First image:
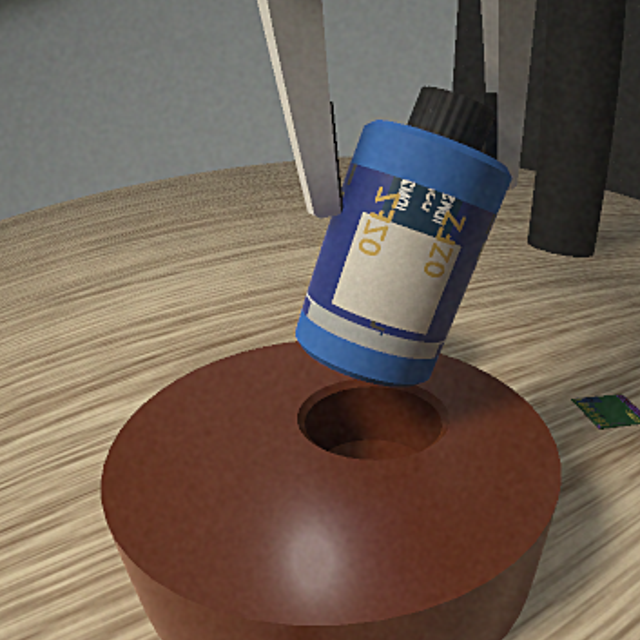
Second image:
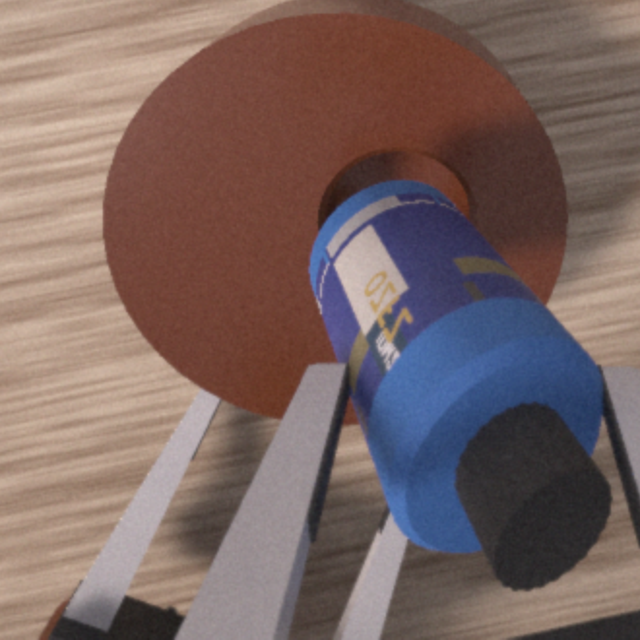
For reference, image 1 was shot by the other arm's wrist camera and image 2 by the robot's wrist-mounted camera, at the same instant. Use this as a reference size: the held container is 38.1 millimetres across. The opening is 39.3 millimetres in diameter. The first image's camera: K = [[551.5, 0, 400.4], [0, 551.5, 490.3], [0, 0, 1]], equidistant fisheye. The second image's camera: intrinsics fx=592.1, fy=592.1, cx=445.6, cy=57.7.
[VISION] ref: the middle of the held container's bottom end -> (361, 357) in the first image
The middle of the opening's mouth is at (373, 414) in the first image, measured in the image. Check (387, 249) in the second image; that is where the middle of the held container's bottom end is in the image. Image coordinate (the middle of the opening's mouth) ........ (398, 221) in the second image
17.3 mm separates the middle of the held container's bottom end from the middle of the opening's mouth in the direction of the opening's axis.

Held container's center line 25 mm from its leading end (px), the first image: (392, 270)
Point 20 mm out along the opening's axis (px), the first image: (374, 350)
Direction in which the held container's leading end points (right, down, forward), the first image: [-0.34, 0.80, 0.50]
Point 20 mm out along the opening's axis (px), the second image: (398, 264)
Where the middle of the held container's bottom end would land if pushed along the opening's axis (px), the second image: (388, 213)
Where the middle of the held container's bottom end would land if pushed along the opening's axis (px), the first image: (361, 411)
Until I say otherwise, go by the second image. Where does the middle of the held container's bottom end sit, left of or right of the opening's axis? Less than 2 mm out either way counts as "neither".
Left
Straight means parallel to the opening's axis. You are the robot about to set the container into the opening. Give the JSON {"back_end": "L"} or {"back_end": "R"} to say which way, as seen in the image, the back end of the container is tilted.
{"back_end": "R"}
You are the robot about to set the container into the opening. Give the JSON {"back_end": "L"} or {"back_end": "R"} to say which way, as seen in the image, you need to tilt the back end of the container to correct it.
{"back_end": "L"}
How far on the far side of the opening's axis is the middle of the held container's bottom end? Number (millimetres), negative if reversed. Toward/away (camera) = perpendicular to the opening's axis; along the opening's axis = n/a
-2.4
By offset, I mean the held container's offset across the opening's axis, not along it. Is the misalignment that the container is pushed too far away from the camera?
No
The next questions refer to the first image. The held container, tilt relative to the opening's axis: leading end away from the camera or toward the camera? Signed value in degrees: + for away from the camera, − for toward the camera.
-7
